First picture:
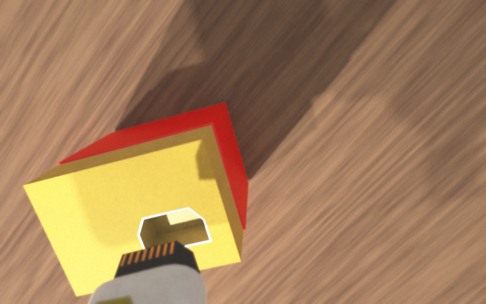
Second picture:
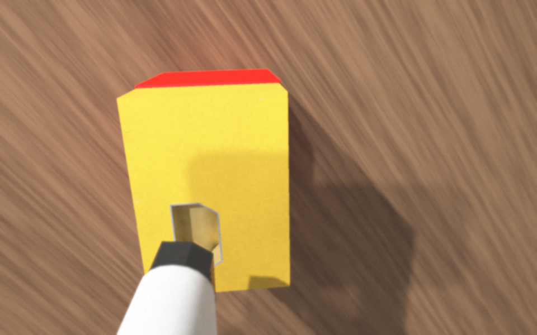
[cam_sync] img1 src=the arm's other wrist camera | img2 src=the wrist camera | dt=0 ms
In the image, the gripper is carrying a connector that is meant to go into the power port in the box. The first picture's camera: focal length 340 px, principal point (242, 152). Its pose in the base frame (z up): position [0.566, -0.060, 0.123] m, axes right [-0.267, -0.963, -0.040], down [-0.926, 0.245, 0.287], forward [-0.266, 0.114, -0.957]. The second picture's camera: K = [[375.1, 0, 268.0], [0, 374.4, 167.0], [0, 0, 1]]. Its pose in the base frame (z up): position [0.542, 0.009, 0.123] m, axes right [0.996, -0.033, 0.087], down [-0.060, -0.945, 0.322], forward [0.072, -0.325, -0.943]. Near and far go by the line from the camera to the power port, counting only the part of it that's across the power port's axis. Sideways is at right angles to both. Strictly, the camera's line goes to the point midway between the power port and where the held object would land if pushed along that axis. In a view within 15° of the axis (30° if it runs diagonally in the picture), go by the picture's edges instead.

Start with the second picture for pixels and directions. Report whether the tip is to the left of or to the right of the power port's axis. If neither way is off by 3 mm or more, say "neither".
neither
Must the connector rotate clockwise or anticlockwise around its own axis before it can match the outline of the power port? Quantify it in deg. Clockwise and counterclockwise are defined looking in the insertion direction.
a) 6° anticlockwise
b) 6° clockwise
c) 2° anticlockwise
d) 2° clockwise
c
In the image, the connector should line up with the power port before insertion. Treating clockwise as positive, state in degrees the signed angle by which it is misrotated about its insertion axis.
+2°
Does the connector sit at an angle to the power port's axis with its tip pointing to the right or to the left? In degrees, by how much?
right, 4°
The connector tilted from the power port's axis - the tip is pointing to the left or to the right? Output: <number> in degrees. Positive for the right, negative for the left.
4
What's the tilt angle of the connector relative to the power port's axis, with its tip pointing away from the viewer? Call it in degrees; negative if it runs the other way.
-8
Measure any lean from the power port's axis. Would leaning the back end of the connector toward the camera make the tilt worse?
No
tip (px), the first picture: (156, 263)
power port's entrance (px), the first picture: (172, 230)
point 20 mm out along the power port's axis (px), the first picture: (145, 287)
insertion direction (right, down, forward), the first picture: [0.04, -0.29, 0.96]
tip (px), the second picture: (190, 276)
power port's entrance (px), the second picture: (197, 239)
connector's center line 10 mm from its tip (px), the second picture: (178, 321)
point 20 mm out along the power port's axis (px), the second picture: (185, 302)
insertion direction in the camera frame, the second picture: [-0.09, -0.32, 0.94]
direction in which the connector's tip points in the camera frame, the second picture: [0.01, -0.44, 0.90]
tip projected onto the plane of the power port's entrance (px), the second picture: (197, 239)
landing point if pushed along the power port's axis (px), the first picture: (172, 230)
